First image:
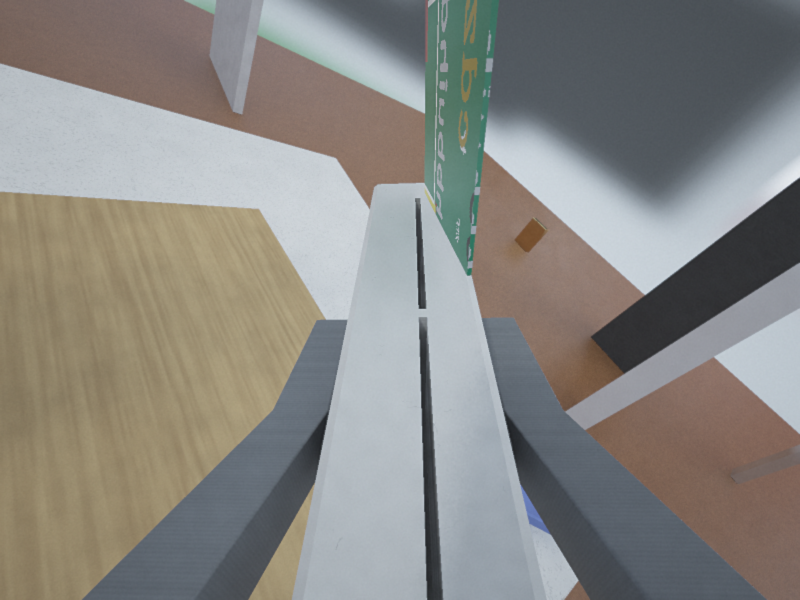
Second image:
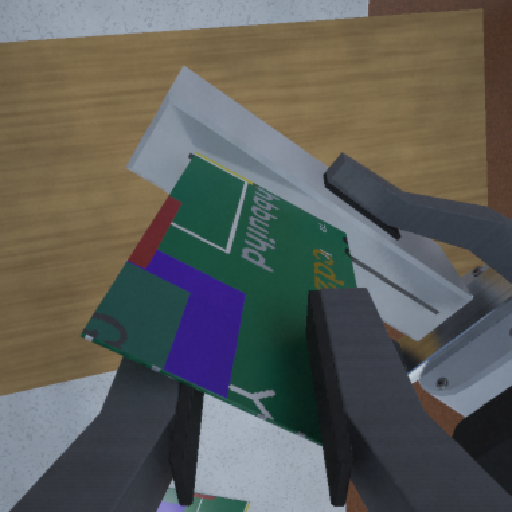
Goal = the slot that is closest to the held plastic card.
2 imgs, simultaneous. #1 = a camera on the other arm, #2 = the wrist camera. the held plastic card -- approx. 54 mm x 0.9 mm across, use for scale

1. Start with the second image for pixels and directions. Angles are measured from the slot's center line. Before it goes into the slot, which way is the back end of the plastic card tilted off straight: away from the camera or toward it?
The back end is tilted 4° toward the camera.

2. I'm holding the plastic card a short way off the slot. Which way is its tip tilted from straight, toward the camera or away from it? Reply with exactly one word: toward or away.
away

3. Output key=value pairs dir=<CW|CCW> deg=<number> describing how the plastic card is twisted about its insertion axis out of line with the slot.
dir=CCW deg=7

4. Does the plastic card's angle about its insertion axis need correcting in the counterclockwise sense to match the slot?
No.

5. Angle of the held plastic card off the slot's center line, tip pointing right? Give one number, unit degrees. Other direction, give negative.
5

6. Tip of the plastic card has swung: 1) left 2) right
2

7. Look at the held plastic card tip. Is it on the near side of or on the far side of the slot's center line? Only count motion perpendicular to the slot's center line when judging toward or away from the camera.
Near side

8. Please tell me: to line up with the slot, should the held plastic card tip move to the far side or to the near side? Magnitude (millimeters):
Far side, 4.2 mm

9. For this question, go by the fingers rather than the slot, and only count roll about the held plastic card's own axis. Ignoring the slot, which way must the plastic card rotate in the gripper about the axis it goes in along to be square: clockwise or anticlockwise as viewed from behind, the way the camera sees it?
anticlockwise

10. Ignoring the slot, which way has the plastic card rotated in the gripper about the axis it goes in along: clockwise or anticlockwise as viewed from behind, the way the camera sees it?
clockwise
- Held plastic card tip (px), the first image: (441, 224)
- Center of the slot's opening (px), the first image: (419, 240)
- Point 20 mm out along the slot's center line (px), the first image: (419, 166)
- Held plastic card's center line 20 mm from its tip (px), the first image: (445, 140)
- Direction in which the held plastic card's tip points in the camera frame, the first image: [0.04, 0.82, 0.57]
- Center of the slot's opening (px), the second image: (260, 200)
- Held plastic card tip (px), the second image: (272, 194)
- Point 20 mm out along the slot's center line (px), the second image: (262, 231)
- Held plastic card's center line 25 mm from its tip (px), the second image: (268, 230)
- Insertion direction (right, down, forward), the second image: [0.03, -0.58, 0.82]
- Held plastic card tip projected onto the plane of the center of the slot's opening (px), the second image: (272, 187)
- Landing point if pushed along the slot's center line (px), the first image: (441, 241)

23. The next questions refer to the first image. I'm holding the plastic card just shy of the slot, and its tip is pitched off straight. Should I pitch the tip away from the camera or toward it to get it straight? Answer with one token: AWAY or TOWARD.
AWAY

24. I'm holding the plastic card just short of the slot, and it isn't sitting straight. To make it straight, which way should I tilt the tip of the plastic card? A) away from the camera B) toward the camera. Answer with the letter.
A

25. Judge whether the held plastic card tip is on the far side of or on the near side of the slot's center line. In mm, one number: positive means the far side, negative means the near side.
0.0

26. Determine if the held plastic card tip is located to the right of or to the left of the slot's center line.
Right

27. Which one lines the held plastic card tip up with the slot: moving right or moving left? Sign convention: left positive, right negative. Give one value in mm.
5.8
